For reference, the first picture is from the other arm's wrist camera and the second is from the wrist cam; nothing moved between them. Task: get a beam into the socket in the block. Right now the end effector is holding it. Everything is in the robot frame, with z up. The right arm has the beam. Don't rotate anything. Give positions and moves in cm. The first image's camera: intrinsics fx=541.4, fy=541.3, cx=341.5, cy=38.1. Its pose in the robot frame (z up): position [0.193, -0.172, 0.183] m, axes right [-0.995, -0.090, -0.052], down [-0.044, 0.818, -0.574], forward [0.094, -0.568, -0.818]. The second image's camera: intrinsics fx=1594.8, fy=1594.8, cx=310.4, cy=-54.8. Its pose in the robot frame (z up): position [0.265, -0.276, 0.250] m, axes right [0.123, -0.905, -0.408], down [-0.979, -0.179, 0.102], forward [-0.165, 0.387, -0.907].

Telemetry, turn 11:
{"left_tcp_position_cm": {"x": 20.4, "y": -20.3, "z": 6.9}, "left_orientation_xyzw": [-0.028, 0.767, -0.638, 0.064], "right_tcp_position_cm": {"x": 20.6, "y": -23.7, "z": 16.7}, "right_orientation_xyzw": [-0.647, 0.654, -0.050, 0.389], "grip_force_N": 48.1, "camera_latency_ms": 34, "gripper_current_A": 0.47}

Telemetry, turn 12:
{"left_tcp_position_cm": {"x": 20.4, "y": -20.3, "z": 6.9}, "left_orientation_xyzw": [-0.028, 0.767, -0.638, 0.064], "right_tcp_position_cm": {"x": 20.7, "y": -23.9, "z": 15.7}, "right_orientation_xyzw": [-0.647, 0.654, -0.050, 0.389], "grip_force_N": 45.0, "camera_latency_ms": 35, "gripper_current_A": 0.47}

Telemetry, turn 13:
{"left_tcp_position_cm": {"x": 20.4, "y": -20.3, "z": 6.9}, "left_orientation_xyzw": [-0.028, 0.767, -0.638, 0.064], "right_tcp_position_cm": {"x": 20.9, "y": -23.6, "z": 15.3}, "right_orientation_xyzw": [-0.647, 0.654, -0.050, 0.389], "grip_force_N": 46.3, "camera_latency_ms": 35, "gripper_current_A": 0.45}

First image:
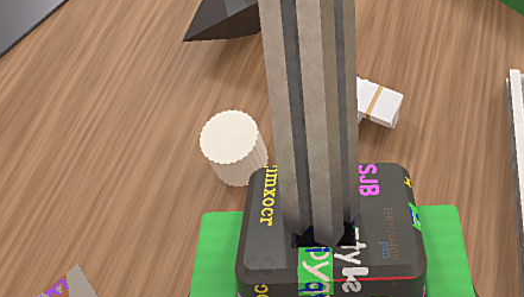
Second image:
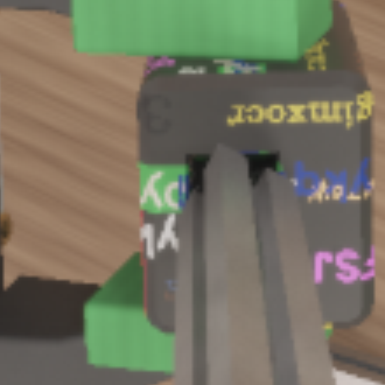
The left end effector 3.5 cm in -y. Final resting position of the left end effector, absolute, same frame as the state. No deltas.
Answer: {"x": 20.4, "y": -23.8, "z": 6.9}
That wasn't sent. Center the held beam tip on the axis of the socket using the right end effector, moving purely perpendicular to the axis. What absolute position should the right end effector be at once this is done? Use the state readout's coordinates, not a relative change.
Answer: {"x": 20.9, "y": -23.6, "z": 15.3}
